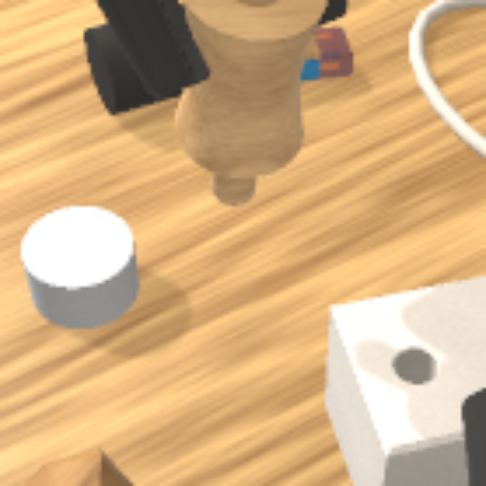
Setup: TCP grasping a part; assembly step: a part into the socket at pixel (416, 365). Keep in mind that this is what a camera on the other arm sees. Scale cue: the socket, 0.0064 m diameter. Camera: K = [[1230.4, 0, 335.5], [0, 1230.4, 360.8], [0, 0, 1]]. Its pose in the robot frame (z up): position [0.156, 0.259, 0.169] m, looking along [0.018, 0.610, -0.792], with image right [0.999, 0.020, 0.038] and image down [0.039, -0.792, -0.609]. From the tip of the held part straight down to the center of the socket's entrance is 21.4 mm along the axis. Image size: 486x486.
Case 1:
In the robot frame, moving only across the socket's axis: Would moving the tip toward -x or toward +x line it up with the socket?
+x
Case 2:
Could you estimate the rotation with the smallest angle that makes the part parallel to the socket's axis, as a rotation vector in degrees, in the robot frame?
[-6, -6, 0]
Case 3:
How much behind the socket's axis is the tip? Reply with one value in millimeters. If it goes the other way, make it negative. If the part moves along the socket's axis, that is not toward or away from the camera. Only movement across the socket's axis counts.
+12.8
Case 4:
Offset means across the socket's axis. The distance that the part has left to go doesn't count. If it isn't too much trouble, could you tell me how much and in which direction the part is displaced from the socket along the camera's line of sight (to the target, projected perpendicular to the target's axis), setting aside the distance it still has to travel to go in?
12.8 mm away from the camera
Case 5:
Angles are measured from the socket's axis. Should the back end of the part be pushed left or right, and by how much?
Left, 6.1°
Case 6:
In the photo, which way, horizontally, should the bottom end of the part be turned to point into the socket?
Right
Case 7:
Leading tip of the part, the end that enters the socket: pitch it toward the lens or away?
Toward the lens
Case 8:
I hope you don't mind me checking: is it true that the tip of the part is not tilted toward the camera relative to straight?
Yes
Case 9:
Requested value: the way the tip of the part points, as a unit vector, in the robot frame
[-0.10, 0.10, -0.99]
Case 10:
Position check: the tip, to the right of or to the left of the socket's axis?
left
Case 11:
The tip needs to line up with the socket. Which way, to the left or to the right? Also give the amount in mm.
27.4 mm right
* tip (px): [232, 188]
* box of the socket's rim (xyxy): [394, 348, 438, 382]
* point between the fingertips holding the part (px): [256, 56]
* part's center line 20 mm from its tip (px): [243, 86]
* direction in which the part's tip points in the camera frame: [-0.14, 0.52, 0.84]
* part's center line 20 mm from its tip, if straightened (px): [228, 74]
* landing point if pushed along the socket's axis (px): [236, 290]
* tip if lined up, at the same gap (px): [430, 267]
